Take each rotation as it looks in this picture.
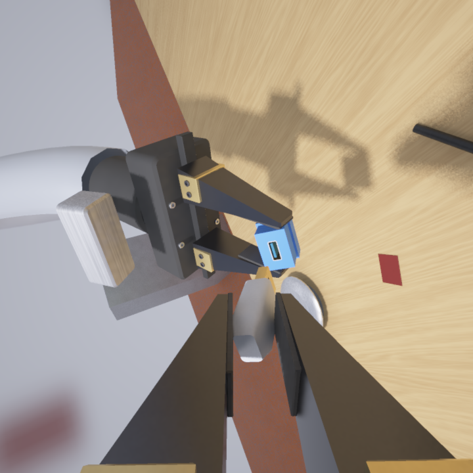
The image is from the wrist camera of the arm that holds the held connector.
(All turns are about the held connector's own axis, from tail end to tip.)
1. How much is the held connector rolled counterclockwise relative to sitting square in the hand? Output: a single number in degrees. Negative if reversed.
19
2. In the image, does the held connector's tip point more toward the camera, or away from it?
Away
